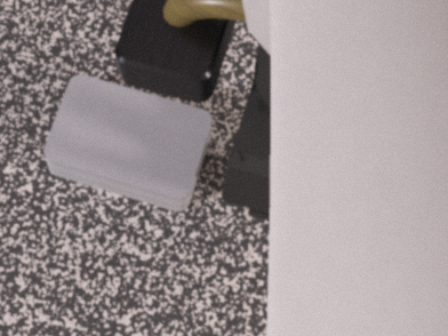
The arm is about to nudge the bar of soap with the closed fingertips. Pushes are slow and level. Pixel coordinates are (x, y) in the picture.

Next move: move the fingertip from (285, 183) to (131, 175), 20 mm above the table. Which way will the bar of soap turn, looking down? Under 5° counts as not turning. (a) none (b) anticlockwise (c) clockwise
c
